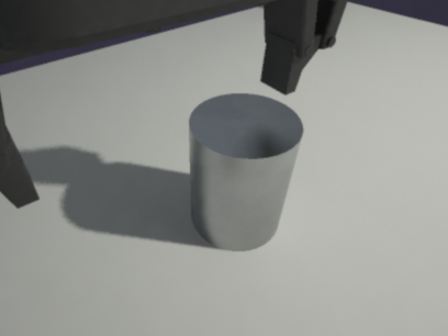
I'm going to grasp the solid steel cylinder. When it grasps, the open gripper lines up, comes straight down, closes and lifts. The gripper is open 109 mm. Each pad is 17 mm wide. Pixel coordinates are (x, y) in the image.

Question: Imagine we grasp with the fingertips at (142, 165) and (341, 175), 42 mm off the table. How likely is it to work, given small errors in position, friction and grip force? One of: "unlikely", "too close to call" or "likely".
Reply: likely
